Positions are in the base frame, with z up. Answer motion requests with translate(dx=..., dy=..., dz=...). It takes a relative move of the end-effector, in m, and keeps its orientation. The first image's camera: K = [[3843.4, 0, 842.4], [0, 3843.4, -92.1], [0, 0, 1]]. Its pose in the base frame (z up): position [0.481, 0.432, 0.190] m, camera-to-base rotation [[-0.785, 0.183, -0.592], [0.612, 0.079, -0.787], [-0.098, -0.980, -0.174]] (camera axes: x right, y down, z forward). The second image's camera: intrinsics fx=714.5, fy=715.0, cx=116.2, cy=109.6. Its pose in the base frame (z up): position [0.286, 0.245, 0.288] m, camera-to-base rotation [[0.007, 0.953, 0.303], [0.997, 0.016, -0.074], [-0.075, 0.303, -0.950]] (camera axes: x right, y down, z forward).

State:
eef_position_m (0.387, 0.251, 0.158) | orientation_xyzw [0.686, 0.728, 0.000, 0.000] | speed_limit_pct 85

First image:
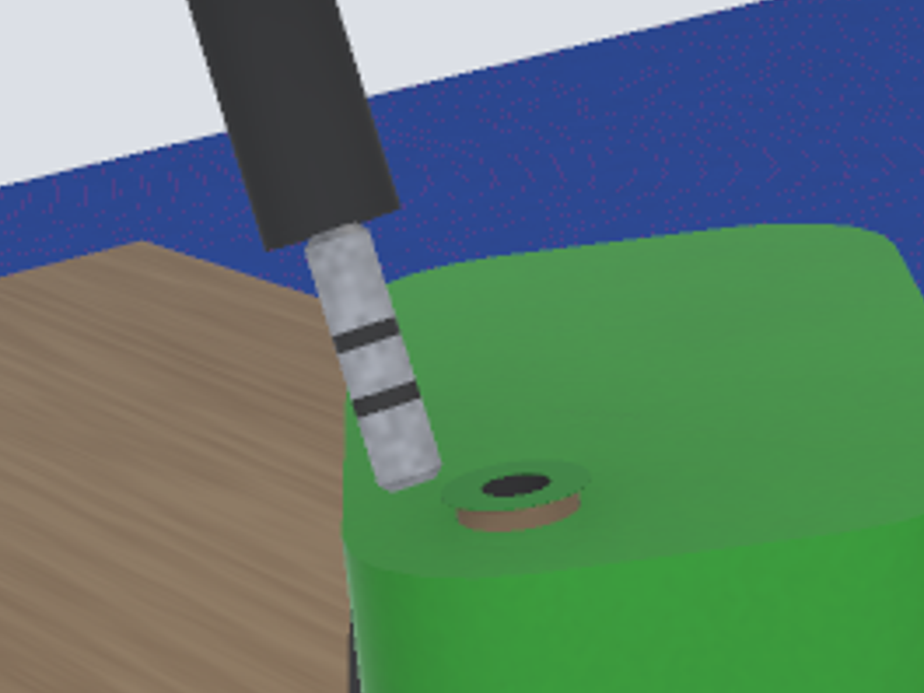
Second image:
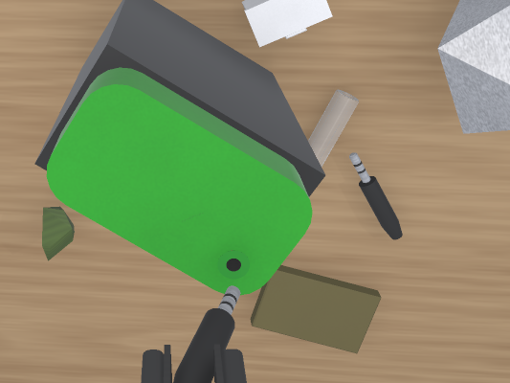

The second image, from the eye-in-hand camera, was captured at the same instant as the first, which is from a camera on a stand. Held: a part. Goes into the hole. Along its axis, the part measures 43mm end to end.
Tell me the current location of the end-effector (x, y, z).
(0.387, 0.251, 0.158)
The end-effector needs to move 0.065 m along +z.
translate(dx=0.000, dy=0.000, dz=0.065)
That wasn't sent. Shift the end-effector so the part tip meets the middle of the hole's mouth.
translate(dx=-0.006, dy=0.000, dz=-0.002)
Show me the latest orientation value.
[0.686, 0.728, 0.000, 0.000]
